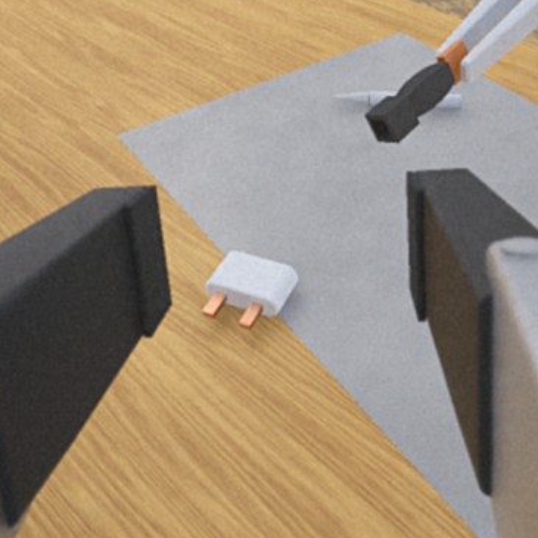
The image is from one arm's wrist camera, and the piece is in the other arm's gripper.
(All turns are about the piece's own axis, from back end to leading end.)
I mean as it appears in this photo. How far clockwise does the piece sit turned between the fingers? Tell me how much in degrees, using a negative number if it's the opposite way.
-24

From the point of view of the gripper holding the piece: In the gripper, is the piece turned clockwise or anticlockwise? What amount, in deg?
clockwise, 24°

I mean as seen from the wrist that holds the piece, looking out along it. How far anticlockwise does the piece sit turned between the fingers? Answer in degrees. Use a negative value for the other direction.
-24

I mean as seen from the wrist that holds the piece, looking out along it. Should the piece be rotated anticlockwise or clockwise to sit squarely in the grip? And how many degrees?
anticlockwise, 24°
